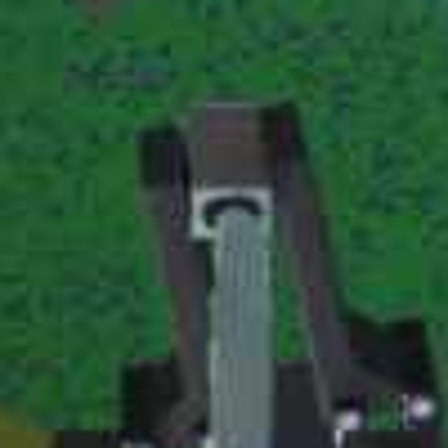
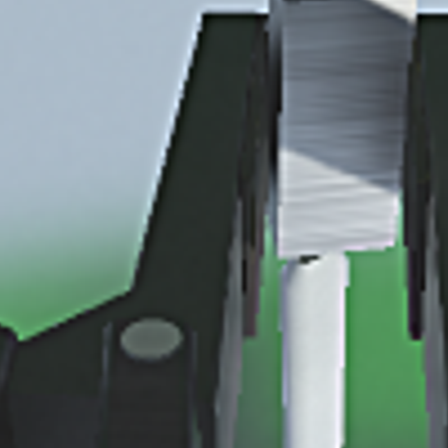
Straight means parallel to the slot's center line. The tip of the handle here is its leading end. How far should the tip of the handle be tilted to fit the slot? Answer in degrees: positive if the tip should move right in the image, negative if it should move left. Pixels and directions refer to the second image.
+1.5°
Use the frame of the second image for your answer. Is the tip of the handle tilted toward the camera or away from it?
toward
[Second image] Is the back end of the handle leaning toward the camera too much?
No
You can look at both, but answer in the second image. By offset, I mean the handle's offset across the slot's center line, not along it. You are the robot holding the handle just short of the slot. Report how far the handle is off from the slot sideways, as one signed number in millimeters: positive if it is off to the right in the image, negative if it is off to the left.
-2 mm
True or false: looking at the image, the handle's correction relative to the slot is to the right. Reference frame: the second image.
True
